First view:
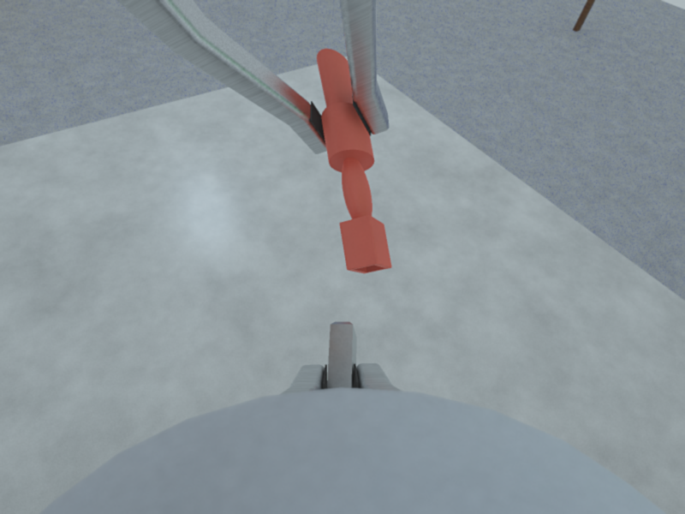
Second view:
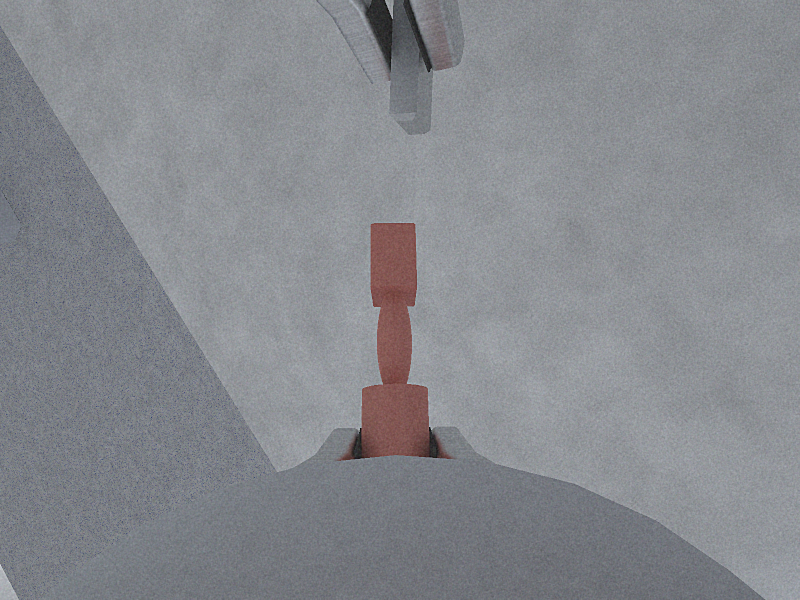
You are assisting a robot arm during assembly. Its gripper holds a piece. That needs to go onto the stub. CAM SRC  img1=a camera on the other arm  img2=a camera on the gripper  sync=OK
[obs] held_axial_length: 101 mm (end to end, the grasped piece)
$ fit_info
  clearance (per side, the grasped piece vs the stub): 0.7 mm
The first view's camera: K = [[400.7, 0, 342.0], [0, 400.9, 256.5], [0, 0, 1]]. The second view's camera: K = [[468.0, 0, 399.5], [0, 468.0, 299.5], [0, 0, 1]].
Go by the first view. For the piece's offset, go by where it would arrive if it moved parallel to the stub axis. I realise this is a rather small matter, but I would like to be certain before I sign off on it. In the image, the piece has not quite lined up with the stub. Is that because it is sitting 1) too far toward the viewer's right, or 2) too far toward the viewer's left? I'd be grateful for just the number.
1
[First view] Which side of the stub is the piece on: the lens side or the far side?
the far side
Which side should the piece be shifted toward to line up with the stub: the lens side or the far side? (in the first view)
the lens side
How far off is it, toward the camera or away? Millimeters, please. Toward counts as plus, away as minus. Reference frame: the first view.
-13.8 mm
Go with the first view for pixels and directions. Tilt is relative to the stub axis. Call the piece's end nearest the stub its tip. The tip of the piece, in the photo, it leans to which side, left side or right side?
right
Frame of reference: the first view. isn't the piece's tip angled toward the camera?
no
